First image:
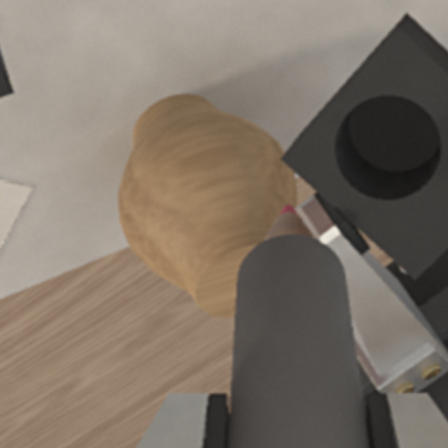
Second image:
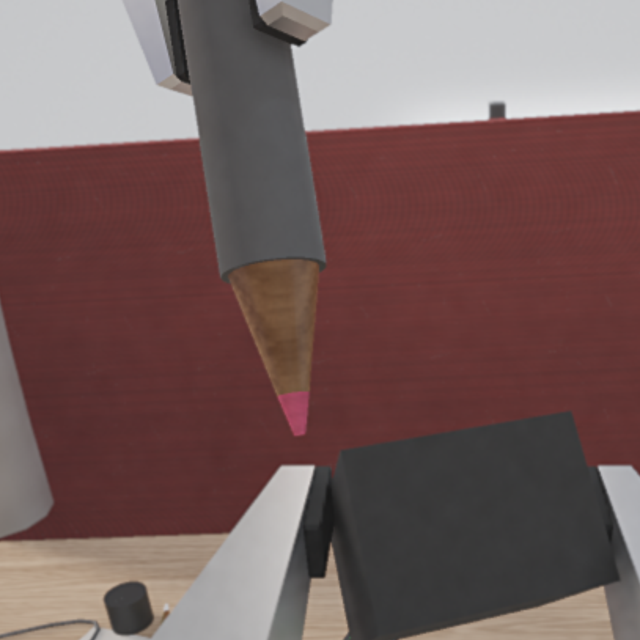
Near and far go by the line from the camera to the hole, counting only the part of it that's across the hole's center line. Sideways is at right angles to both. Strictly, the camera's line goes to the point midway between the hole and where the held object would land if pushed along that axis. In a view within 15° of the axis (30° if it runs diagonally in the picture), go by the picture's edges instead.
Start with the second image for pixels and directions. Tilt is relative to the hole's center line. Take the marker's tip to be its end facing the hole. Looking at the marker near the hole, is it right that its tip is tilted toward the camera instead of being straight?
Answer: No
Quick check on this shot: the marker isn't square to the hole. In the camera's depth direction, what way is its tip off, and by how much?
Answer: Away from the camera, 14°
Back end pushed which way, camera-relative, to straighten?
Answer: Away from the camera.
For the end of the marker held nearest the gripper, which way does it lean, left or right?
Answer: right
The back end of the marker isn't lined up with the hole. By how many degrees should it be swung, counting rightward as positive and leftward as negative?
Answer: -3°
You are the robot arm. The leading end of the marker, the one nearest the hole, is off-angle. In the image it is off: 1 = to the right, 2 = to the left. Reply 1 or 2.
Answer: 2
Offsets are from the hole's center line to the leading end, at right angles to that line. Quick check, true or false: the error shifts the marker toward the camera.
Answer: False
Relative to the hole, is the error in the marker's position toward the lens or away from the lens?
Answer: Away from the lens
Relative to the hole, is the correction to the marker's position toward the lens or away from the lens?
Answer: Toward the lens
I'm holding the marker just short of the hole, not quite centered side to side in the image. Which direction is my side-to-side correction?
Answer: Rightward.
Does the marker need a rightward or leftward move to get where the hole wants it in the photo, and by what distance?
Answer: Rightward, 18.8 mm
